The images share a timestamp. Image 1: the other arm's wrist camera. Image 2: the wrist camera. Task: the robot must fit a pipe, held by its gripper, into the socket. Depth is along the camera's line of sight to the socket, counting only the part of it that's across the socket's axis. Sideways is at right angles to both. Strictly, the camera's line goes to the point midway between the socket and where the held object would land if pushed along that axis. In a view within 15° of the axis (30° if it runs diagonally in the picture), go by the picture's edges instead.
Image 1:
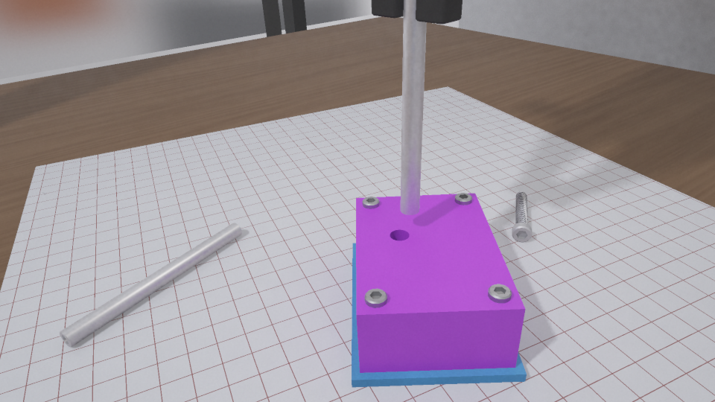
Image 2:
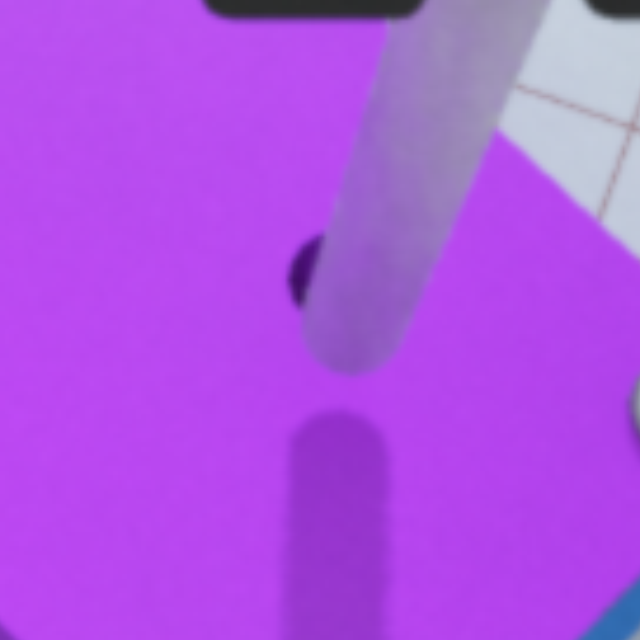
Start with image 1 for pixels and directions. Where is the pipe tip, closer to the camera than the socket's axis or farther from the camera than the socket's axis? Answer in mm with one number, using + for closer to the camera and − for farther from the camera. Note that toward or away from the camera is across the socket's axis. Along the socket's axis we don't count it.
-4
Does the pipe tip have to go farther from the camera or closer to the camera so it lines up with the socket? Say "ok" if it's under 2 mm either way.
Closer
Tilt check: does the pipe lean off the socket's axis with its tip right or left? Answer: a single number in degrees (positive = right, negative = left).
-1
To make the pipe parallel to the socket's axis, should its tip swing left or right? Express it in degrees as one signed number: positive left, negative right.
-1
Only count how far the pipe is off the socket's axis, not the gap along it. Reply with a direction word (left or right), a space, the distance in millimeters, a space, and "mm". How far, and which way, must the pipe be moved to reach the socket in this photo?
left 3 mm
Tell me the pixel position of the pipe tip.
x=409, y=210
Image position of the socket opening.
x=399, y=235
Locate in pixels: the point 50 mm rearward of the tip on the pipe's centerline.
x=413, y=56
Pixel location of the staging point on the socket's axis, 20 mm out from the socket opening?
x=399, y=181
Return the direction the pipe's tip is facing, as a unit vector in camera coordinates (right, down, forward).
[0.03, 0.87, 0.50]
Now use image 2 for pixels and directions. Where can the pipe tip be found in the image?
x=352, y=325
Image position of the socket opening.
x=339, y=280
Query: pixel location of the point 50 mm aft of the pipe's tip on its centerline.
x=465, y=20
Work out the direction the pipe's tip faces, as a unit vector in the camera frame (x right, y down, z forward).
[0.00, 0.19, 0.98]
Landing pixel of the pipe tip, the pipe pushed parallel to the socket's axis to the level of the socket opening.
x=339, y=358
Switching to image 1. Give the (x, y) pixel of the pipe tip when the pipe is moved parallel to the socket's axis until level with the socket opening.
x=409, y=228
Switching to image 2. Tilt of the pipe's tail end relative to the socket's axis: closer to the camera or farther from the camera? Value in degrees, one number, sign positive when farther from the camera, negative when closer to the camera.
-1
